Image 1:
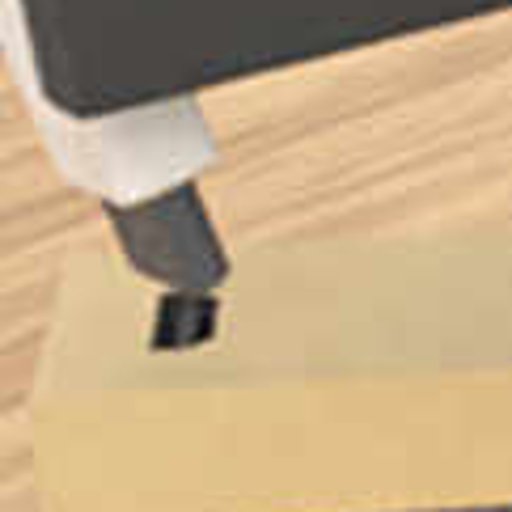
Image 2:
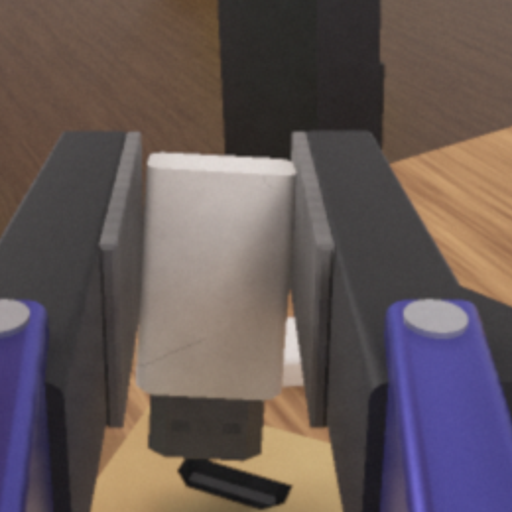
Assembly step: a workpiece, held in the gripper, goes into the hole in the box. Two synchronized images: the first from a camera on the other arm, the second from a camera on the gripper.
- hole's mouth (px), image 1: [185, 319]
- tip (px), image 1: [186, 273]
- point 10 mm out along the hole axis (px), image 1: [173, 200]
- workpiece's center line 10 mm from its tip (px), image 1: [136, 159]
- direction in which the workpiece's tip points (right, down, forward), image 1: [0.31, 0.86, 0.41]
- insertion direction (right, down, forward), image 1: [0.02, 0.93, 0.38]
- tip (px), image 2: [204, 451]
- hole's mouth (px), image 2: [231, 483]
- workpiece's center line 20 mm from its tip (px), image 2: [213, 295]
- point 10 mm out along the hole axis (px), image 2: [227, 421]
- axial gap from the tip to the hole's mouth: 4.9 mm
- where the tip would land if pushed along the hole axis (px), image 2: [206, 480]
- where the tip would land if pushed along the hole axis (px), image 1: [192, 331]

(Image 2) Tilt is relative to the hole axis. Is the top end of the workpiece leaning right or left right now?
Right

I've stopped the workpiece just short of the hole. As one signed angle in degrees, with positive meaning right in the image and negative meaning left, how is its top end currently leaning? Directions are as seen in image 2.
7°

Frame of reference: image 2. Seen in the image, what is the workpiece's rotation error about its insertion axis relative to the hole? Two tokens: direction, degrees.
anticlockwise 24

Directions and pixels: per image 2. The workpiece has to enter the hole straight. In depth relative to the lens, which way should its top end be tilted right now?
Toward the lens

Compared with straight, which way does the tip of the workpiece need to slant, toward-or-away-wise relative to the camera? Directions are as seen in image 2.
Away from the camera

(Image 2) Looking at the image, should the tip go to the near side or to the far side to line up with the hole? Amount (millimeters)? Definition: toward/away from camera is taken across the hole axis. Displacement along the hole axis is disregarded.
0.8 mm to the near side

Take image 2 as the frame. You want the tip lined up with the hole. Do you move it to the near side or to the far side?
near side

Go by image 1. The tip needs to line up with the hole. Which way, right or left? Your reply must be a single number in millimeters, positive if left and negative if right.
0.4
